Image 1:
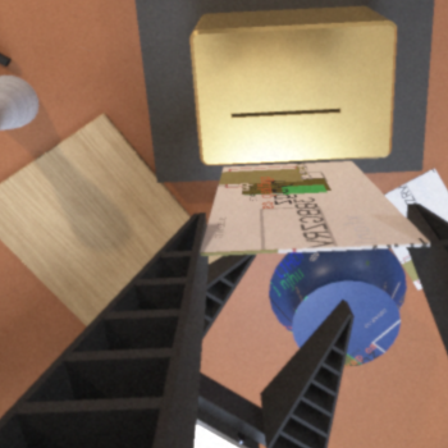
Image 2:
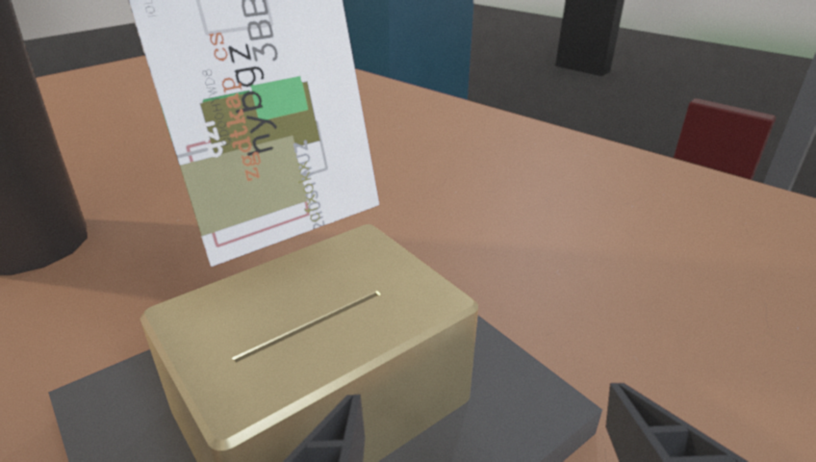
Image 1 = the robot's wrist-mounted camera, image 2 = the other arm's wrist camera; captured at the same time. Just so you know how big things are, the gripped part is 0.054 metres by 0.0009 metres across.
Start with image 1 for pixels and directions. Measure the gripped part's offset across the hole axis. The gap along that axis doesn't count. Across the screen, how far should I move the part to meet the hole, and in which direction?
3.8 mm to the right

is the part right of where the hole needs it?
no
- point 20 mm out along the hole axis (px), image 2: [306, 277]
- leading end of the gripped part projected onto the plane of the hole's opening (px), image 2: [314, 338]
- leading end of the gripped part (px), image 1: [287, 165]
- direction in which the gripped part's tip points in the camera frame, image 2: [0.15, 0.92, 0.35]
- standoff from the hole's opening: 41.7 mm

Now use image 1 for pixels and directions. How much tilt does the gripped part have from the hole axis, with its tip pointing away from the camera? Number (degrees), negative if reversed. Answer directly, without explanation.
15

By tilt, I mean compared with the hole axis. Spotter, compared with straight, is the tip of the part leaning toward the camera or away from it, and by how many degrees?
Away from the camera, 15°
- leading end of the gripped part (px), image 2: [302, 232]
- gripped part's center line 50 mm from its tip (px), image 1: [299, 201]
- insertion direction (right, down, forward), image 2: [-0.01, 0.84, 0.54]
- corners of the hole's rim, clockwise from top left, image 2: [234, 358], [375, 291], [378, 294], [237, 361]
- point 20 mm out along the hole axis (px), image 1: [289, 129]
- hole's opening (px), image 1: [285, 113]
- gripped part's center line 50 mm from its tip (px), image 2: [259, 54]

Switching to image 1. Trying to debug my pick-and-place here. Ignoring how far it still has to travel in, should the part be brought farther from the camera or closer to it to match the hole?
Closer
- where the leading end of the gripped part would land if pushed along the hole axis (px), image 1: [280, 125]
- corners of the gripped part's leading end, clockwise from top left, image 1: [226, 166], [348, 161], [348, 163], [227, 168]
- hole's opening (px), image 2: [311, 324]

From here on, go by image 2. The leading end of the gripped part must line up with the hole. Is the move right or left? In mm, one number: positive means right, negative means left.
-0.4
